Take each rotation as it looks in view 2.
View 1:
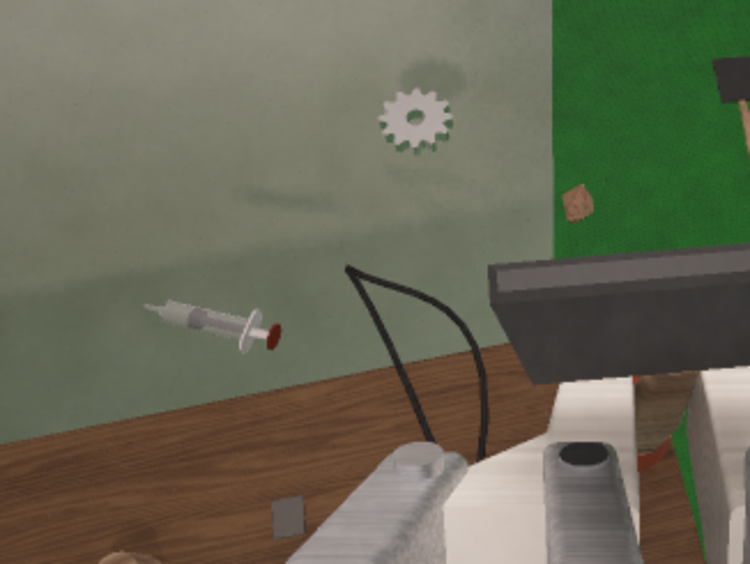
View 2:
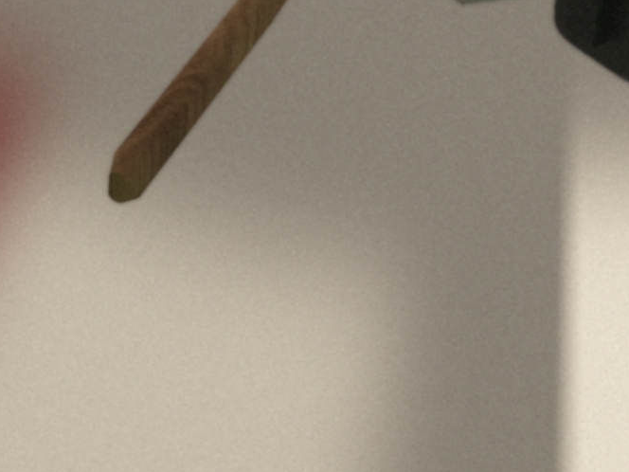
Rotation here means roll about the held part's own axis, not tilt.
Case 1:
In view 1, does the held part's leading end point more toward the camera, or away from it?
away

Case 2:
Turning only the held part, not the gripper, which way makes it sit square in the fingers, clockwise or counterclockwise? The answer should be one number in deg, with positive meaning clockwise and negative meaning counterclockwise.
-5

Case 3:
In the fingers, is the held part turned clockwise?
yes
